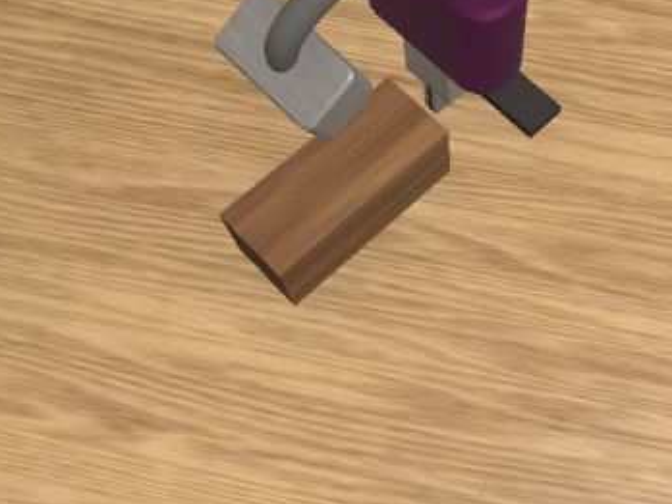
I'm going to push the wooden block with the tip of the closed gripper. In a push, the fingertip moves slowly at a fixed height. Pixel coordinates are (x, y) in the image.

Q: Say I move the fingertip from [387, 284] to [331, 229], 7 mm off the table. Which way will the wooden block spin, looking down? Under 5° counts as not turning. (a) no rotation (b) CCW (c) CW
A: c
